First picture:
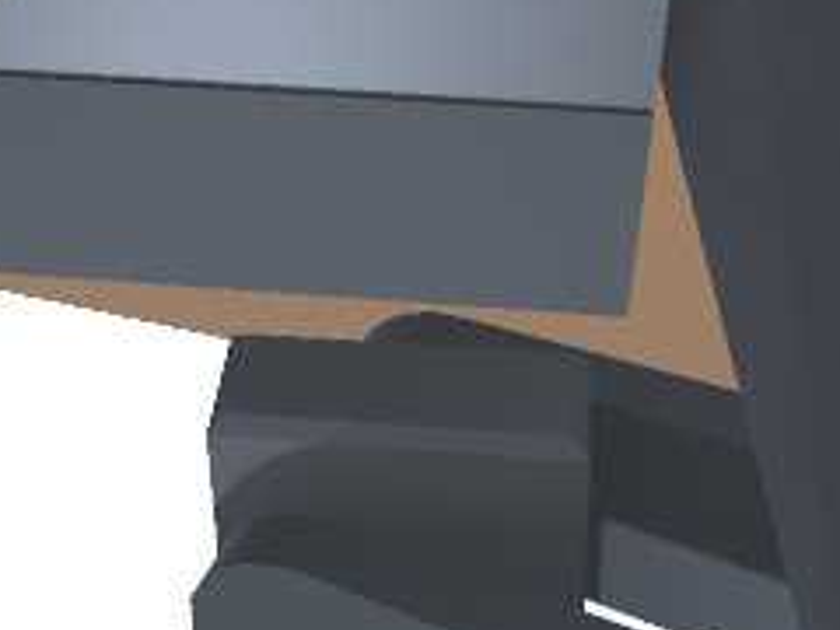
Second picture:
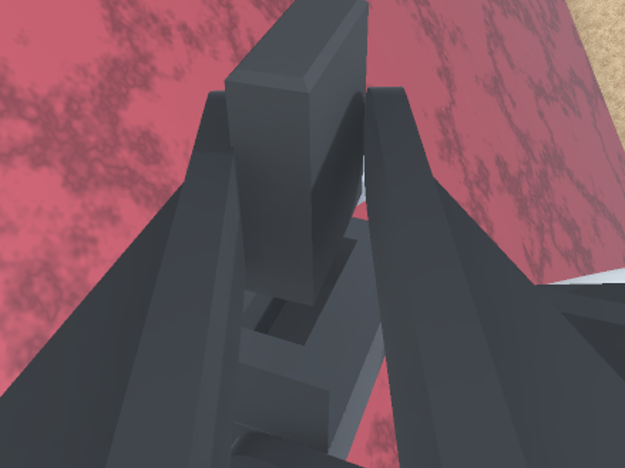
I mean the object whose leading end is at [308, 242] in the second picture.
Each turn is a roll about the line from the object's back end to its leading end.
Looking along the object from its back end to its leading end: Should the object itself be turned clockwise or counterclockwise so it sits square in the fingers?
counterclockwise
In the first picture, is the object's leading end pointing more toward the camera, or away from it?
toward
